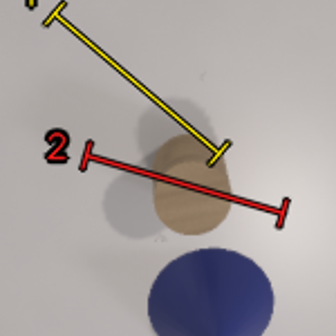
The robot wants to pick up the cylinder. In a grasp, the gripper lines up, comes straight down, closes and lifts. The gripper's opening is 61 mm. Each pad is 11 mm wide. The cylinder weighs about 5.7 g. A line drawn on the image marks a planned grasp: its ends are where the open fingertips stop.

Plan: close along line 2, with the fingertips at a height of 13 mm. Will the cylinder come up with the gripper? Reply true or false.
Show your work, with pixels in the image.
Open fingertips: (86, 155) and (282, 213)
Way in: clear.
The fingers overlap it by 11 mm from their tips.
Width at the pads: 21 mm
Once gripped, the pads press on it head-on.
Weight: about 5.7 g
Center of mass: (190, 183), 0 mm horizontally from the middle of where it's gripped
The pads can hold that.
Answer: true
